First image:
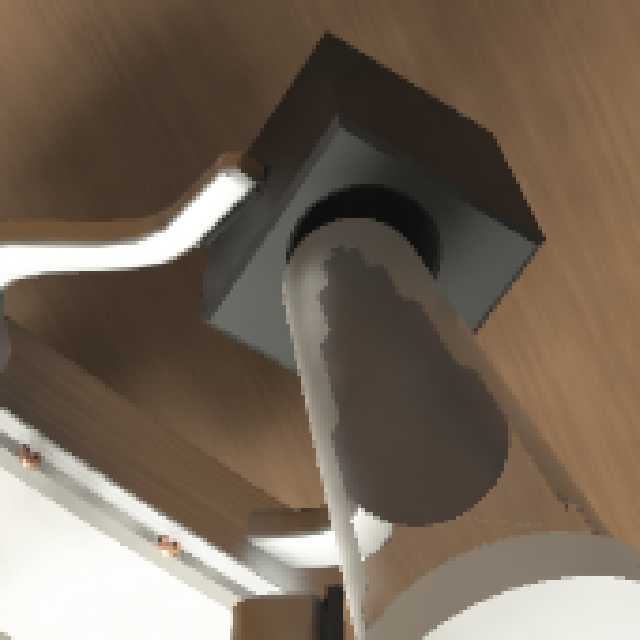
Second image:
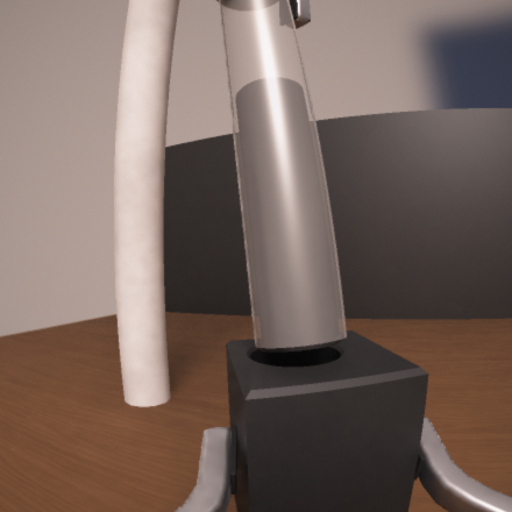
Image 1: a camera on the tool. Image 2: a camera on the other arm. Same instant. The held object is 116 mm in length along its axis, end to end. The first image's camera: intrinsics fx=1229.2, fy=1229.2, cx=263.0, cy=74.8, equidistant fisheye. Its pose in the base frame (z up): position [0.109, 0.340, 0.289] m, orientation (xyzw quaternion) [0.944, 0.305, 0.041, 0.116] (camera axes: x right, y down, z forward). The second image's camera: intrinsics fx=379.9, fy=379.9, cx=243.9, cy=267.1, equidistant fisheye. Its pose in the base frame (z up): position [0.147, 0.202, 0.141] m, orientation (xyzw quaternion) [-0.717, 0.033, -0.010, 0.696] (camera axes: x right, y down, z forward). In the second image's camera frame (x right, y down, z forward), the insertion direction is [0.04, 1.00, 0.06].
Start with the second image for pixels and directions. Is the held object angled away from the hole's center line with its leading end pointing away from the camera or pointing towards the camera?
towards
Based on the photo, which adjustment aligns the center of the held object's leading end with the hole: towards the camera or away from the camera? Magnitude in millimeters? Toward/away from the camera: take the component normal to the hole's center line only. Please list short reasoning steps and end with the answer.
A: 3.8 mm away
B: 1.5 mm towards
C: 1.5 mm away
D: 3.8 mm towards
The second image: leading end at (301,345), hole at (295,351)
The first image: leading end at (353,285), hole at (364,256)
Let g be the gap along the axis, d the offset away from the second image's camera, and s the offset to the right in the second image
s ≈ 1.5 mm
In the second image it looks 1.4 mm out along the axis: 0.96 g + 0.28 d = 1.4
In the first image it looks -2.3 mm across the axis (right is positive): 0.83 d + 0.55 s = -2.3
Solving: g = 2.6 mm, d = -3.8 mm
Final answer: A
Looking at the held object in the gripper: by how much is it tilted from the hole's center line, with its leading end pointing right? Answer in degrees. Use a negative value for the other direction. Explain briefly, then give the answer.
Leading end at (301,345)
50 mm back along its center line: (276,142)
If it were straight, that would be at (293,129)
The difference has a component of 18.5 px left
At about 4.14 px/mm, that's 18.5 / 4.14 = 4.5 mm
Its back end leans asin(4.5 / 50) = 5° that way, so its leading end points right
Final answer: 5
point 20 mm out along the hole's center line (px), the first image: (373,315)
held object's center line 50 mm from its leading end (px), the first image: (402,399)
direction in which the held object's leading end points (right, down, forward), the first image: [-0.04, -0.09, 0.99]
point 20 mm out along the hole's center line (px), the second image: (293,269)
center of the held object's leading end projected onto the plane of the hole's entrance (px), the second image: (301,355)
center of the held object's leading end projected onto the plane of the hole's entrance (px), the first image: (352,278)
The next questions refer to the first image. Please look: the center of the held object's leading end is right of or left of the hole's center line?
left
